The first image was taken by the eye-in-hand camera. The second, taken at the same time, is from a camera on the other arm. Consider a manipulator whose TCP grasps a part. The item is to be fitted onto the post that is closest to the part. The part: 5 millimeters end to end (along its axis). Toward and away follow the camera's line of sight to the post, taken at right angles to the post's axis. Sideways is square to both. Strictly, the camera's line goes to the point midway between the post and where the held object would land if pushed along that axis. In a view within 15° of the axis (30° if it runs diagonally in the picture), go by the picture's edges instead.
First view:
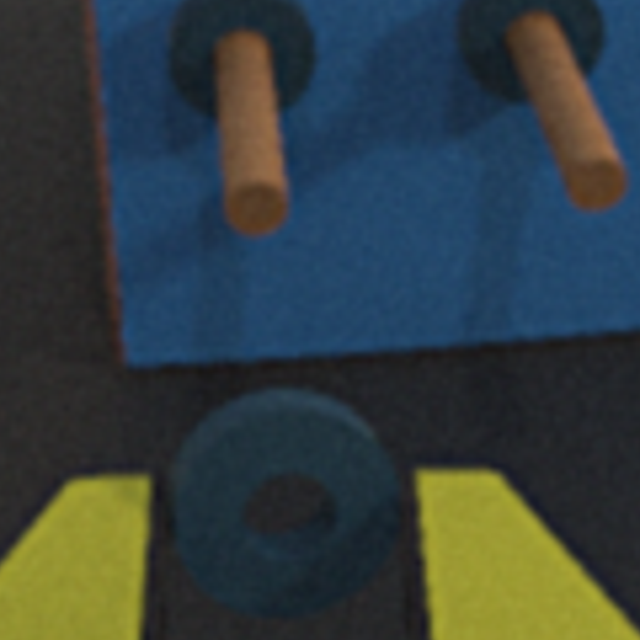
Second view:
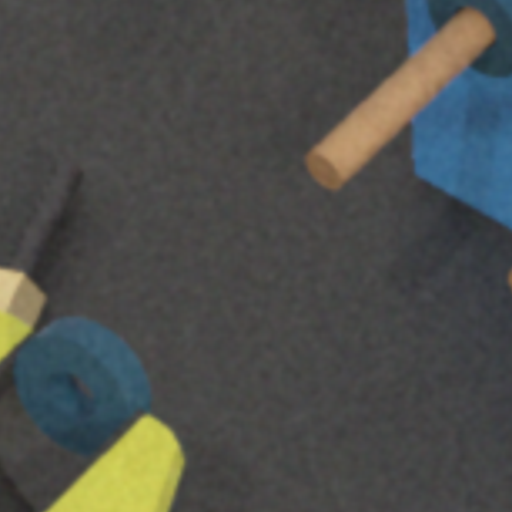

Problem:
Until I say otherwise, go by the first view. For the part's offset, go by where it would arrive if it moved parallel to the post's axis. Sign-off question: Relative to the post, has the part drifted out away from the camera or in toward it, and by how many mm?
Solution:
In toward the camera, 1.0 mm

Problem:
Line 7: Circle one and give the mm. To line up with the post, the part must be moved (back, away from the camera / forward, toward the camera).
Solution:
Back, away from the camera, 1.0 mm

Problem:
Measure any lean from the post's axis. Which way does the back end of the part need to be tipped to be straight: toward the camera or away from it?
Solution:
The back end needs to be tipped away from the camera.

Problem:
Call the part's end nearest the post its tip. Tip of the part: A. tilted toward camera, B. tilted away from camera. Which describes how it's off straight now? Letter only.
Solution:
B

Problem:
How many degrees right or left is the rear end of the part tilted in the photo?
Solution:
8° right.

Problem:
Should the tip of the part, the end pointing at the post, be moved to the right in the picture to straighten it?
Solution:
Yes
